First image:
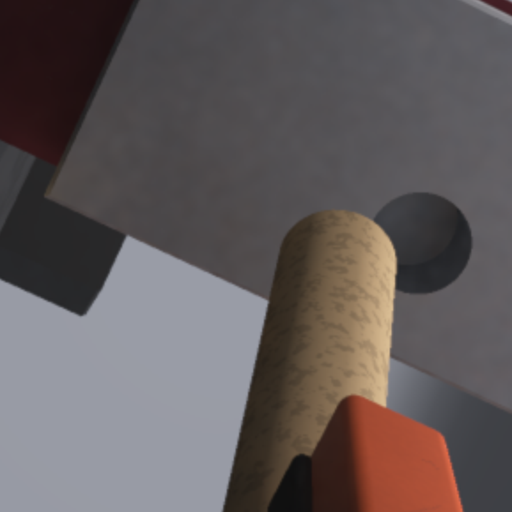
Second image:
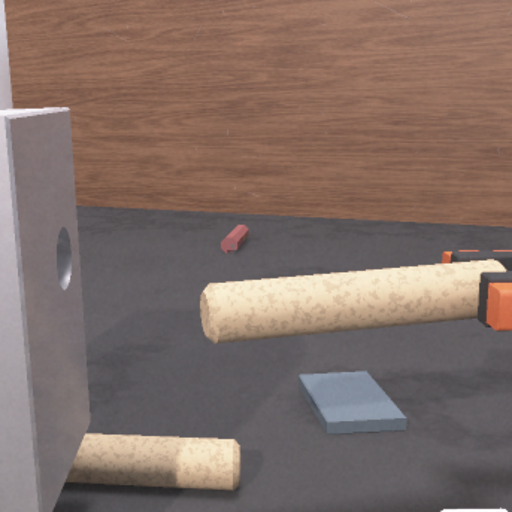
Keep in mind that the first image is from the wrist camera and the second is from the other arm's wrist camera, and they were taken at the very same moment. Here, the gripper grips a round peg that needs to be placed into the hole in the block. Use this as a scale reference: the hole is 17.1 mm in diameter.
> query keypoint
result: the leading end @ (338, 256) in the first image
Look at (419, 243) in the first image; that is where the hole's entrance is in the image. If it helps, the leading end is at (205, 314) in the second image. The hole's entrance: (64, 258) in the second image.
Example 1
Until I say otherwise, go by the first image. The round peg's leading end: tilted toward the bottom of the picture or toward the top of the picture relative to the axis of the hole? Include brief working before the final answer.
Leading end at (338, 256)
30 mm back along its center line: (322, 365)
If it were straight, that would be at (348, 313)
The difference has a component of 54.7 px toward the bottom of the picture
At about 7.91 px/mm, that's 54.7 / 7.91 = 6.9 mm
Its back end leans asin(6.9 / 30) = 13° that way, so its leading end points toward the top of the picture
Final answer: Up
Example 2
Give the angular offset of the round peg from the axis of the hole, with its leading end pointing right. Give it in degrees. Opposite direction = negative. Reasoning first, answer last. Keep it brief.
Leading end at (338, 256)
30 mm back along its center line: (322, 365)
If it were straight, that would be at (348, 313)
The difference has a component of 25.5 px left
At about 8.25 px/mm, that's 25.5 / 8.25 = 3.1 mm
Its back end leans asin(3.1 / 30) = 6° that way, so its leading end points right
Final answer: 6
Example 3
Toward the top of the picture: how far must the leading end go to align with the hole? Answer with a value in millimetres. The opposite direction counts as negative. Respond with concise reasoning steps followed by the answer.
Leading end at (338, 256), hole at (419, 243)
Gap along the axis ≈ 37.5 mm
Pushed straight in, it lands at (328, 203)
Its miss has a component of 40.3 px toward the top of the picture
Scale that way ≈ 6.03 px/mm
Offset = 40.3 / 6.03 = 6.7 mm
Final answer: -6.7
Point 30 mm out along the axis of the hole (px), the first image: (438, 289)
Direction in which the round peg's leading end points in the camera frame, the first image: [0.11, -0.43, 0.89]
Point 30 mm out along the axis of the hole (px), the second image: (175, 256)
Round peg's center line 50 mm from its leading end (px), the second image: (380, 298)
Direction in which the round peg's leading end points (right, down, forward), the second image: [-0.99, 0.08, -0.13]
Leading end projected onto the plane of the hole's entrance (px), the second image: (68, 315)
